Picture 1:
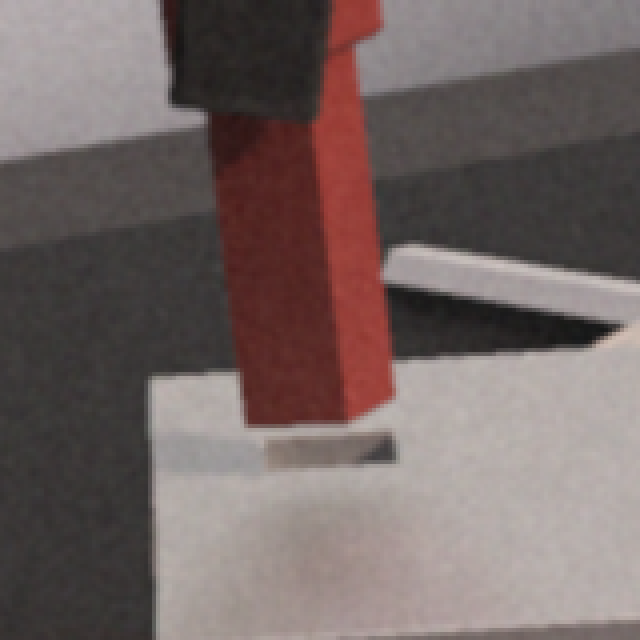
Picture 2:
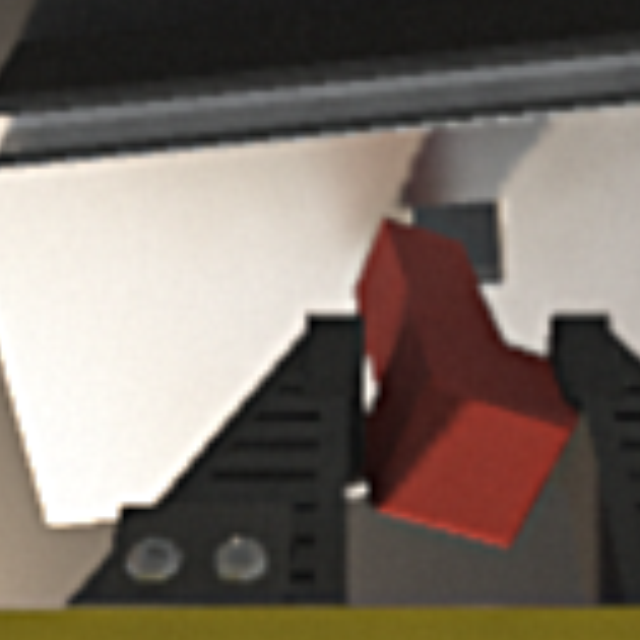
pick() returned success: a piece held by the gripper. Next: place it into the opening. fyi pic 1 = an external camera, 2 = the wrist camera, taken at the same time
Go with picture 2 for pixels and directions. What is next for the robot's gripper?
Swing the piece's tail end 3.6° left and 3.1° away from the camera, pivoting on its tip. Twist it 26.9° counterclockwise, as seen from its tail end. Shift the piece 8.4 mm right and 2.3 mm away from the camera. Then guide it straight in.
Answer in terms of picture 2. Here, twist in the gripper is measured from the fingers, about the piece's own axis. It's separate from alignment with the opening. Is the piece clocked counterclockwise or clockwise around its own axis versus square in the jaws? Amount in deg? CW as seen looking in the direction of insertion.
clockwise, 21.6°
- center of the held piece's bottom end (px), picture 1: [320, 414]
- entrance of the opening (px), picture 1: [330, 450]
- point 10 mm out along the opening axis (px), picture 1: [325, 363]
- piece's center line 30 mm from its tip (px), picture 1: [287, 144]
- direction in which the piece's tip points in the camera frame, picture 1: [0.14, 0.95, 0.26]
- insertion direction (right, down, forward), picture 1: [0.08, 0.94, 0.32]
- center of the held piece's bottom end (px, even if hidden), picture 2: [405, 265]
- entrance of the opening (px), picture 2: [458, 247]
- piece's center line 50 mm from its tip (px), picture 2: [462, 433]
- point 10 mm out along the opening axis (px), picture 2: [466, 276]
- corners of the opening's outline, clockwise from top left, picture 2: [410, 209], [503, 200], [505, 283], [415, 292]
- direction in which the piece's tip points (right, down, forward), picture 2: [-0.09, -0.48, 0.87]
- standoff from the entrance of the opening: 6.3 mm
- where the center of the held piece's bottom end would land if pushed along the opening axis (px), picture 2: [402, 246]
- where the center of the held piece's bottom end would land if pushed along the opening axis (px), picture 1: [324, 470]
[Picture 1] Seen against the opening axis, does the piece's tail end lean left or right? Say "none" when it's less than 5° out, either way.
none
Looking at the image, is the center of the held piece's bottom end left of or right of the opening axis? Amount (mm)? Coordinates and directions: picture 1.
left, 0.9 mm
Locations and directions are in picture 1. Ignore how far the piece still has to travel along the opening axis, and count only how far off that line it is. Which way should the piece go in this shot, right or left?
It should go right.
